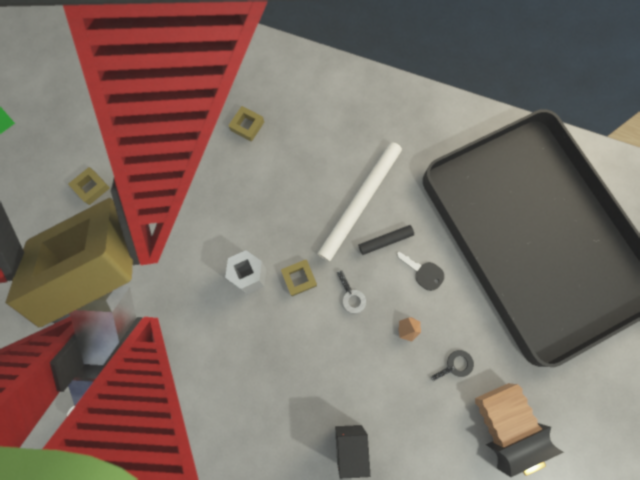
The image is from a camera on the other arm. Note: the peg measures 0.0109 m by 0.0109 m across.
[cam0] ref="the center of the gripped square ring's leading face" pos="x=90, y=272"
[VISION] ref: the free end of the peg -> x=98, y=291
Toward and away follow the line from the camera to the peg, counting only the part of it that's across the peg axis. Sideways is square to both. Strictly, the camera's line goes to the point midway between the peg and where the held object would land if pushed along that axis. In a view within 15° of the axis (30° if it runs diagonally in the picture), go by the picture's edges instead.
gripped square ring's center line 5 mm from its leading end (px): x=75, y=258
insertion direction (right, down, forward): [-0.04, 0.87, 0.50]
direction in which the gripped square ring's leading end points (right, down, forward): [0.35, 0.68, 0.65]
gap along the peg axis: 6.9 mm
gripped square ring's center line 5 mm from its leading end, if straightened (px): x=85, y=254
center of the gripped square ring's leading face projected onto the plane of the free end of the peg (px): x=95, y=294
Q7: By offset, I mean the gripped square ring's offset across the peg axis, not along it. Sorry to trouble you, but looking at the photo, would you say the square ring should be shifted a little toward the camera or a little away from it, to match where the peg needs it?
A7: away
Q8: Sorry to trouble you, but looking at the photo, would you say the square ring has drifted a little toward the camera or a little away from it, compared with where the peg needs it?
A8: toward
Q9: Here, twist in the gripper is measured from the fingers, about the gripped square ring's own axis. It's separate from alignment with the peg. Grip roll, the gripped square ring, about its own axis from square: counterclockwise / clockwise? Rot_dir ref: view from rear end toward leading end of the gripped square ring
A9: counterclockwise
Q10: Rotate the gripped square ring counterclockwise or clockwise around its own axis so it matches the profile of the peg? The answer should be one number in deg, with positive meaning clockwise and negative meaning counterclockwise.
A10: 18
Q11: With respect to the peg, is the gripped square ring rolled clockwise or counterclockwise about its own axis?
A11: counterclockwise
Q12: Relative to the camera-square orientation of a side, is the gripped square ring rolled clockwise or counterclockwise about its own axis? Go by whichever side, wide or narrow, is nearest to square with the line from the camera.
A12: clockwise
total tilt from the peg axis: 27 degrees
